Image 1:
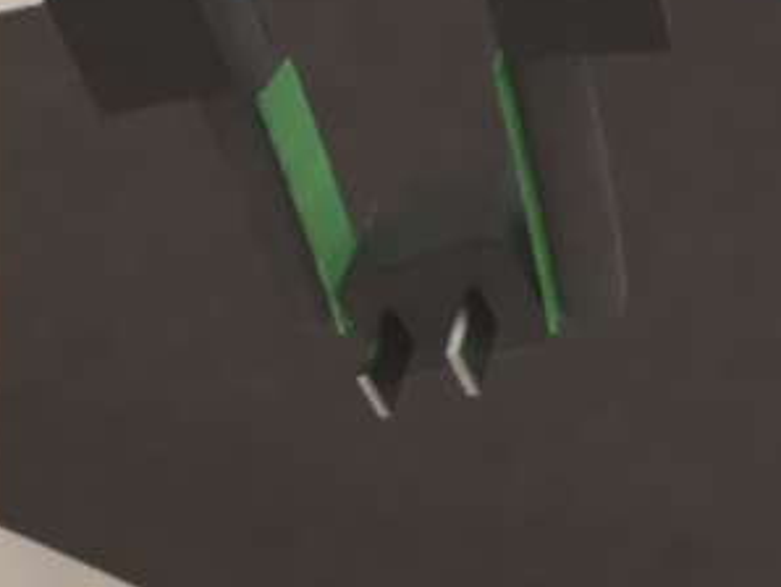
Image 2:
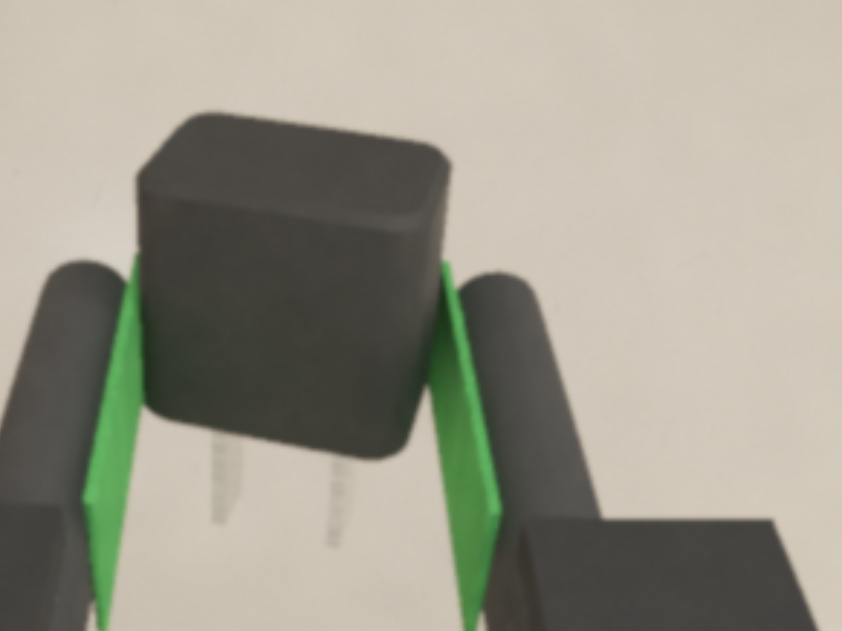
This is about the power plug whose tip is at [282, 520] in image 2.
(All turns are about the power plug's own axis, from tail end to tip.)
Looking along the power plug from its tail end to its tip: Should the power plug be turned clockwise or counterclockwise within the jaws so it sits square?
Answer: Counterclockwise
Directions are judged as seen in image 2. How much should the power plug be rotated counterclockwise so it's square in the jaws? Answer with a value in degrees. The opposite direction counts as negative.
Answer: 15
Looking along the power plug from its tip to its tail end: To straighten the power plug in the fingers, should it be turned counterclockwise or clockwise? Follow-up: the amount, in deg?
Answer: Clockwise, 15 degrees
